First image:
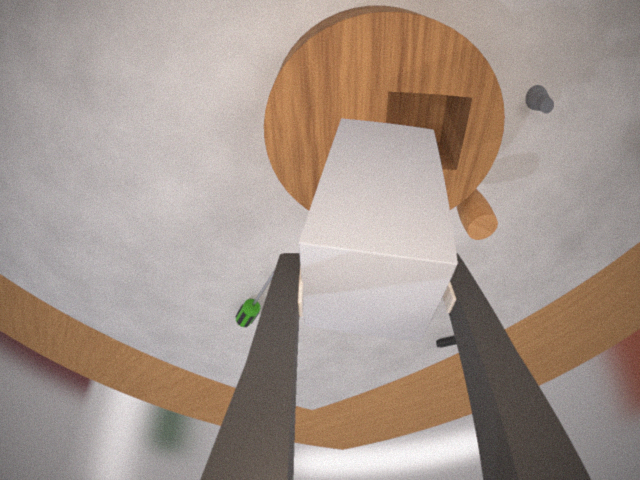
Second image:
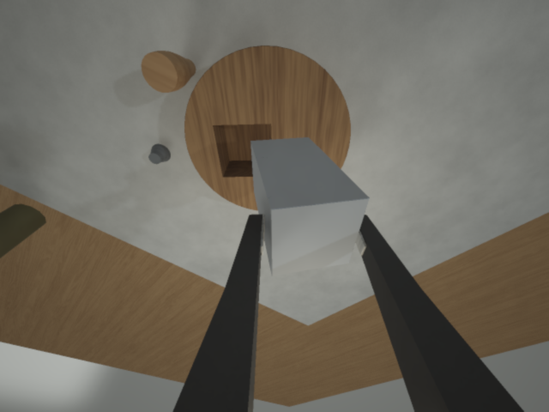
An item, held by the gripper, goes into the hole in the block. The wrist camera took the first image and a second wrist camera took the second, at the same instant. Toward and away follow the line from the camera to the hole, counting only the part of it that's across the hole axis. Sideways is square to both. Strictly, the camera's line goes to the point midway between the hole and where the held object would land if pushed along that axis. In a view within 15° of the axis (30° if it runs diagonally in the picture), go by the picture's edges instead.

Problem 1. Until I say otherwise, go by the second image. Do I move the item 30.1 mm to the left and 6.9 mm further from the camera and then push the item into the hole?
Not yet. Swing the item's back end 11 degrees to the left and 2 degrees further from the camera, pivoting on its tip. Then make that move, and slide it straight in.
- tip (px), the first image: [382, 162]
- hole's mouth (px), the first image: [426, 133]
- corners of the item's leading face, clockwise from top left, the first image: [341, 118], [433, 129], [418, 202], [338, 192]
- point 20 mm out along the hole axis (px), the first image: [436, 149]
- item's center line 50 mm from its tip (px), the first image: [377, 231]
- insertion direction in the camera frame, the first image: [0.00, -0.69, 0.72]
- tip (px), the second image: [279, 166]
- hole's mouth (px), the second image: [245, 152]
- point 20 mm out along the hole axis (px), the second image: [242, 162]
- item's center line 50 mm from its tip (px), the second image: [297, 202]
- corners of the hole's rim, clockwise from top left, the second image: [212, 125], [271, 123], [272, 176], [222, 177]
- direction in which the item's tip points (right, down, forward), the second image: [-0.19, -0.58, 0.80]
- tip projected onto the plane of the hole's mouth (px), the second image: [279, 150]
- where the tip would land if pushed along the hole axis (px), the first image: [374, 133]
